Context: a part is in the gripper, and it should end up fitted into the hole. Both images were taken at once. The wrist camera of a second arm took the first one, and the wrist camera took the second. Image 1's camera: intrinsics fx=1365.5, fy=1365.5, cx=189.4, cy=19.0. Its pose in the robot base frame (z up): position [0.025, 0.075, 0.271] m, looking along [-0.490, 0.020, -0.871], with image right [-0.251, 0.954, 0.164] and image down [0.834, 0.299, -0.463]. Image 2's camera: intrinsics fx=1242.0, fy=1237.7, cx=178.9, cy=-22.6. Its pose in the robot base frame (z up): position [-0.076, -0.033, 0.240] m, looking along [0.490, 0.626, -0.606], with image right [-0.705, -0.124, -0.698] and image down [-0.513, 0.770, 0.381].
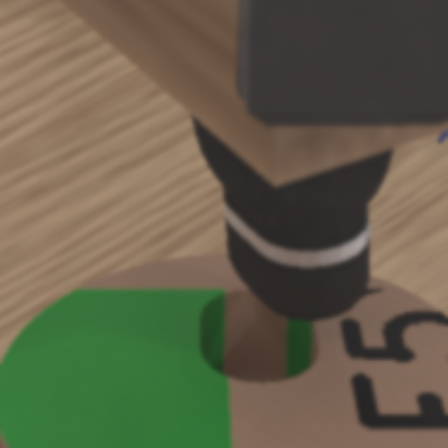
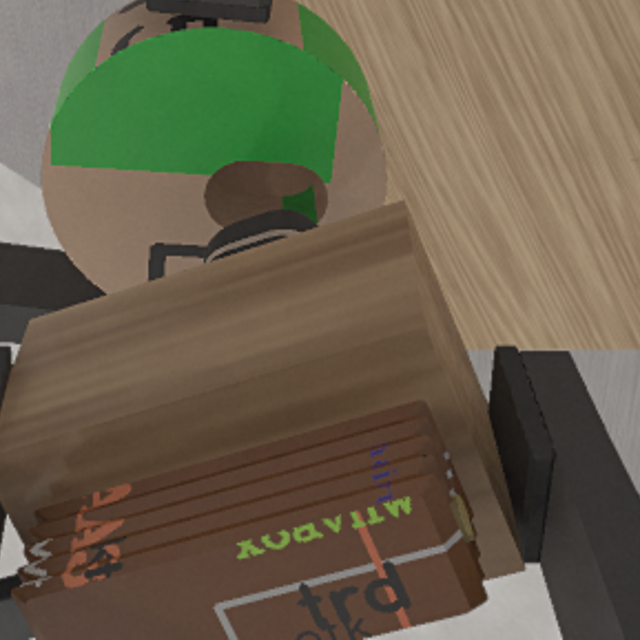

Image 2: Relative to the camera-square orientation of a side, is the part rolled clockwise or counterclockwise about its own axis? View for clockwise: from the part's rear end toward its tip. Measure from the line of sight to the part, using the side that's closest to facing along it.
counterclockwise

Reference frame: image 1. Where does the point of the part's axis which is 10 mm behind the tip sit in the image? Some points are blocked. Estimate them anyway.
[293, 188]

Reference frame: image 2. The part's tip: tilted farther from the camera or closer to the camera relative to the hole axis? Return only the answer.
farther

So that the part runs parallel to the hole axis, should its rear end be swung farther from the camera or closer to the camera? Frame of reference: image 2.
farther

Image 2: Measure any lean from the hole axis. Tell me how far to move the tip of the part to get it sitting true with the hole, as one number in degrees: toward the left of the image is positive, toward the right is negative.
3°

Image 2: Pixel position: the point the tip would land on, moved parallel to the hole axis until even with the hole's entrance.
[264, 222]

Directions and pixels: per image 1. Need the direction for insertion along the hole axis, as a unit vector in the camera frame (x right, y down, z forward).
[0.00, 0.94, 0.33]

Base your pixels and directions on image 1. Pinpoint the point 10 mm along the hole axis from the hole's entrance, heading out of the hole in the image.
[259, 242]

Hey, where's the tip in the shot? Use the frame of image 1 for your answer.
[297, 278]

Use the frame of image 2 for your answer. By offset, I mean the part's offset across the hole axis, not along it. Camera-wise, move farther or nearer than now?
Nearer

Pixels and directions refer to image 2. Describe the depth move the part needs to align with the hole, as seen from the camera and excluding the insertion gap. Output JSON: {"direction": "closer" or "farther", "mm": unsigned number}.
{"direction": "closer", "mm": 3.7}

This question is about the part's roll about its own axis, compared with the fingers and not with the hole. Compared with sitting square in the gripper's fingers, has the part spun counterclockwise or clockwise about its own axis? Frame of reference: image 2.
counterclockwise

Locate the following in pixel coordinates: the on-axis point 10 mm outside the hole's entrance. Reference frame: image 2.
[268, 240]

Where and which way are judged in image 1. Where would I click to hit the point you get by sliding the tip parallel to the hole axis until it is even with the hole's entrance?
[296, 332]

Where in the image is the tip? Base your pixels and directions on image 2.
[265, 247]

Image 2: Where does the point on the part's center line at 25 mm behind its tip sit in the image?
[258, 361]

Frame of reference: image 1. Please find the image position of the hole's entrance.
[258, 333]

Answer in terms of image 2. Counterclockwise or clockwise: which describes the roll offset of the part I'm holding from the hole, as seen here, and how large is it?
Counterclockwise, 26°.

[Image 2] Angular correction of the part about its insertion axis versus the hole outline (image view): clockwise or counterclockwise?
clockwise

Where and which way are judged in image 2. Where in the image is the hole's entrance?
[266, 198]

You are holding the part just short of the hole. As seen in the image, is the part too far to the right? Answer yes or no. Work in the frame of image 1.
Yes

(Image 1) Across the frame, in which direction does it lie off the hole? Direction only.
right
